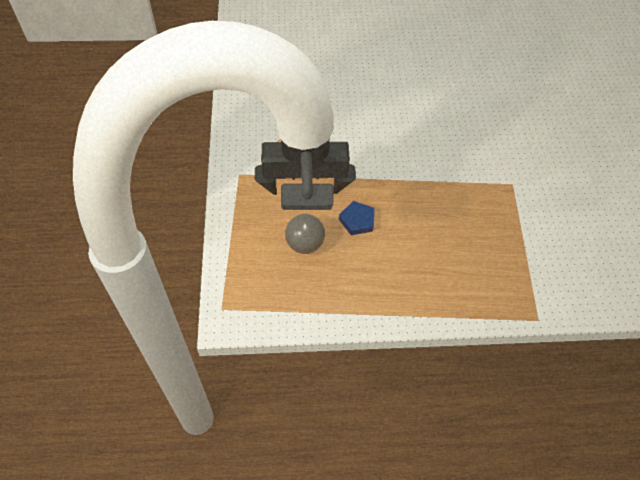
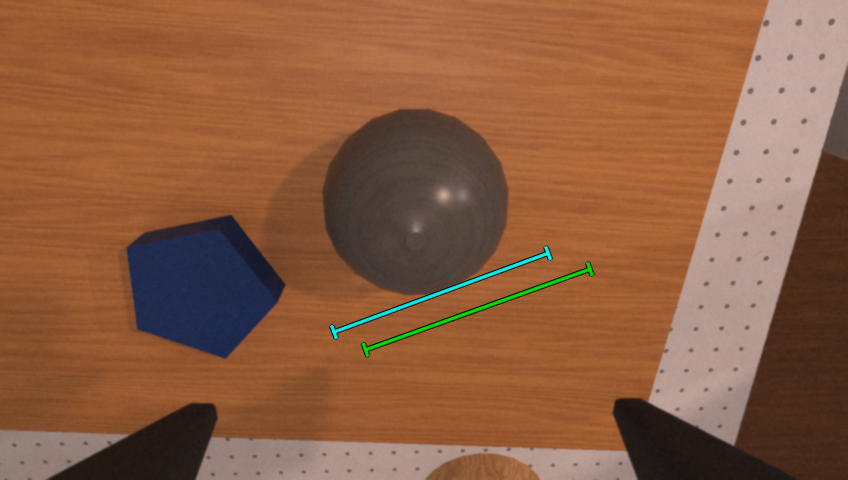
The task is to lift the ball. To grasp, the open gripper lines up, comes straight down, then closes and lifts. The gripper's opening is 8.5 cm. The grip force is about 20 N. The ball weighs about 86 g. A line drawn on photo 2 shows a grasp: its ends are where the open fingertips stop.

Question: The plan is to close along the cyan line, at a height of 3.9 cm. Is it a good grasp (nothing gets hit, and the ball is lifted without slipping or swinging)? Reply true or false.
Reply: false
